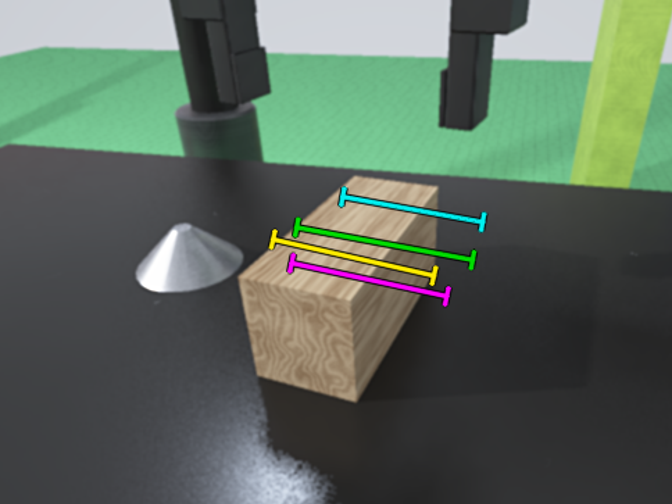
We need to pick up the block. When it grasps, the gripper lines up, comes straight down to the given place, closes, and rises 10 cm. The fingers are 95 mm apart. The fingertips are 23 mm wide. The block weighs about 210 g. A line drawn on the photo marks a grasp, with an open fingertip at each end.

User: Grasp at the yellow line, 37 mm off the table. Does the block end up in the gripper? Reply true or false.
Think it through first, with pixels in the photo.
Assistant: Open fingertips: [273, 239] and [433, 275]
Way in: clear.
The fingers overlap it by 19 mm from their tips.
Width at the pads: 53 mm
Once gripped, the pads press on it head-on.
Weight: about 210 g
Center of mass: [355, 273], 1 mm horizontally from the middle of where it's gripped
The pads can hold that.
Answer: true
